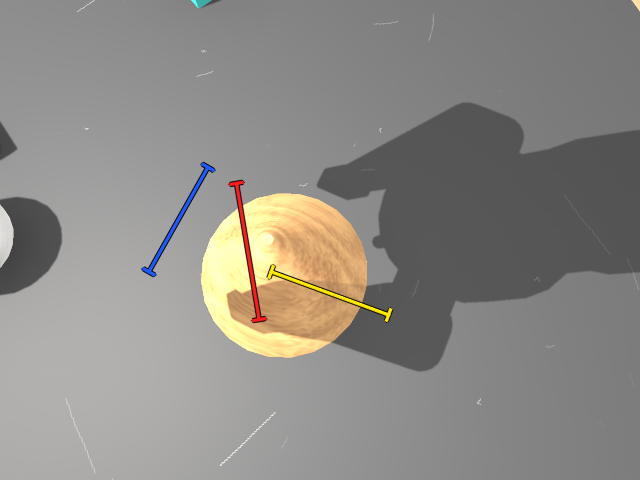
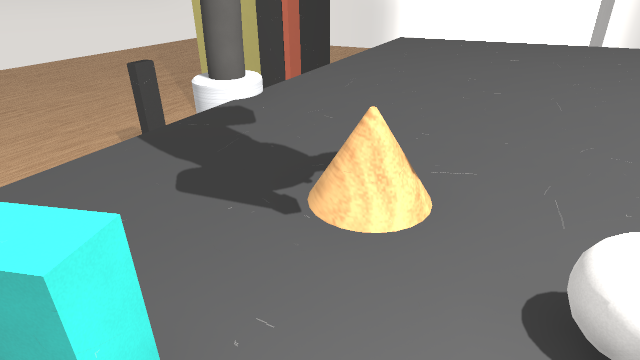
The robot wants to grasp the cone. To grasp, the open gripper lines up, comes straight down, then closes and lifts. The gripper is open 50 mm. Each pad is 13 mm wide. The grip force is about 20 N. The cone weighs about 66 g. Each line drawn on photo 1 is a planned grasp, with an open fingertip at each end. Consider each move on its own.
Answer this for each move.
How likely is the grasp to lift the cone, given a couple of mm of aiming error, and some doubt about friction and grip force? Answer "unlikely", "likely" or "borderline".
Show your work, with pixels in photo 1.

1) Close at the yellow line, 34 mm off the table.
Open fingertips: (271, 271) and (388, 314)
Way in: a finger hits the cone at (263, 236).
Answer: unlikely

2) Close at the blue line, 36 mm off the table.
Open fingertips: (148, 271) and (208, 167)
Way in: clear.
Between the pads: nothing. They close 20 mm to the side of it.
Answer: unlikely
